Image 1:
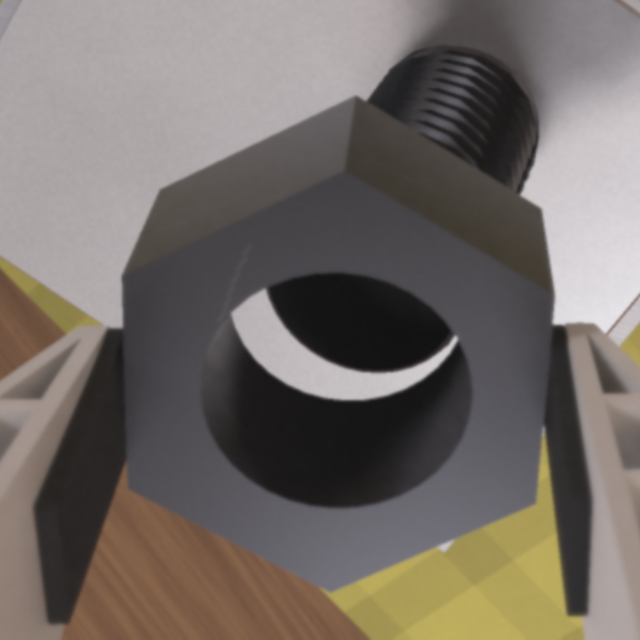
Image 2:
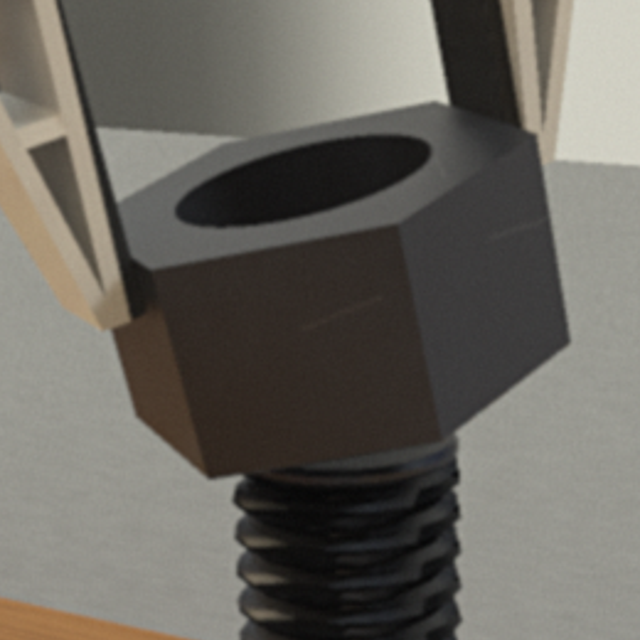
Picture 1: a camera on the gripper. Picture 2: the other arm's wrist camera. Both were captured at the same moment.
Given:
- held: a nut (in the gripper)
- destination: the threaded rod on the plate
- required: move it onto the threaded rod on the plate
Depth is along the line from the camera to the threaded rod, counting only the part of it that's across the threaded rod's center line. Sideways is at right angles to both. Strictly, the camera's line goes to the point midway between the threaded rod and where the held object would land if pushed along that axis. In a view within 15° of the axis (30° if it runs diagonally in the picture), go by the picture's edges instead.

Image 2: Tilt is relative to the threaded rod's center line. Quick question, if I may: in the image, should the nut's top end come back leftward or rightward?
It should come back 11° rightward.
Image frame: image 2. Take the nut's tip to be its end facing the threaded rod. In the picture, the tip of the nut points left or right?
right
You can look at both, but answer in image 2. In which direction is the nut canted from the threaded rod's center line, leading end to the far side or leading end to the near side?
far side
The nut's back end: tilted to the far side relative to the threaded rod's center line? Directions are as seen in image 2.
no
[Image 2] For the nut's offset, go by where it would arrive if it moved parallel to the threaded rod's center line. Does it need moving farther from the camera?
Yes.
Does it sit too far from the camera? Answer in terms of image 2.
No.
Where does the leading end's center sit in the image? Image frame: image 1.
(349, 295)
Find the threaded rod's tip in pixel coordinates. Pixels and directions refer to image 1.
(363, 282)
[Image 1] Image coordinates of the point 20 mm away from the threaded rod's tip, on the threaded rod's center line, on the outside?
(310, 371)
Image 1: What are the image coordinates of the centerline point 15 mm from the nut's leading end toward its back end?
(340, 365)
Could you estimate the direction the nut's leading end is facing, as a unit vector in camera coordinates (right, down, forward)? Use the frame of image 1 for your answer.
[-0.04, -0.39, 0.92]
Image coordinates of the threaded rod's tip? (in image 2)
(344, 436)
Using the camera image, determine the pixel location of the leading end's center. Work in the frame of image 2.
(348, 383)
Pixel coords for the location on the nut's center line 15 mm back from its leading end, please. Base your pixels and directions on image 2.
(315, 235)
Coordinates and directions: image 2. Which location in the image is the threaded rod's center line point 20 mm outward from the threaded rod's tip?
(339, 233)
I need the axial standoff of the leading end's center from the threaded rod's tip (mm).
5.7 mm
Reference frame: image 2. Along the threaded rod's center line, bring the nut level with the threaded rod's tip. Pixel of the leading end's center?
(349, 439)
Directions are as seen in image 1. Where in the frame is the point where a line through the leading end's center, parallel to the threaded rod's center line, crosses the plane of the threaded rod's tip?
(363, 272)
